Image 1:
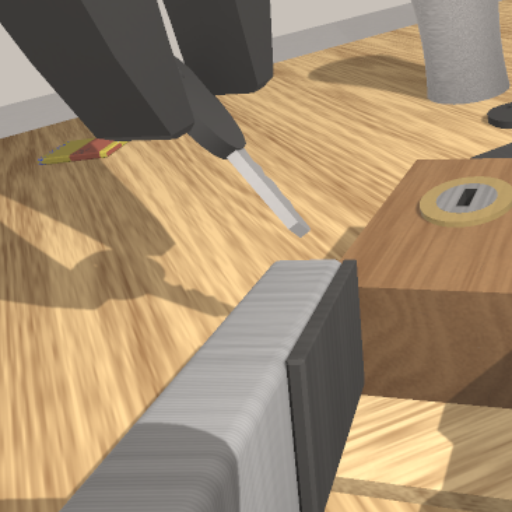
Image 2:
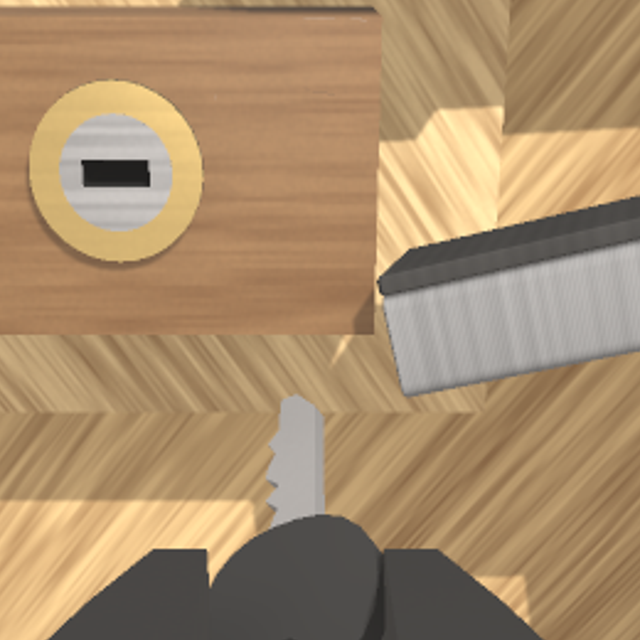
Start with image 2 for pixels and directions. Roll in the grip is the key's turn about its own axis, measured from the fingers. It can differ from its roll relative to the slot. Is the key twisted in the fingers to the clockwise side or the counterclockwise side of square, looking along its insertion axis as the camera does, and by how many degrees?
the counterclockwise side, 30 degrees

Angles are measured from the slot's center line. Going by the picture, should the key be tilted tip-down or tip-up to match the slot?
tip-down

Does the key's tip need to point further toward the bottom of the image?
Yes

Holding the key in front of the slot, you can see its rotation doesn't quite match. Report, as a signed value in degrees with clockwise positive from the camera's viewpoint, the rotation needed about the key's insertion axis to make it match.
+30 degrees

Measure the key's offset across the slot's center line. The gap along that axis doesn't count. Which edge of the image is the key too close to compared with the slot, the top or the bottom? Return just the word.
bottom

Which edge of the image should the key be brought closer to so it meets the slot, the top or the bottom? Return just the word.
top

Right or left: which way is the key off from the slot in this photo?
It's off to the right.

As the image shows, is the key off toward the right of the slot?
Yes
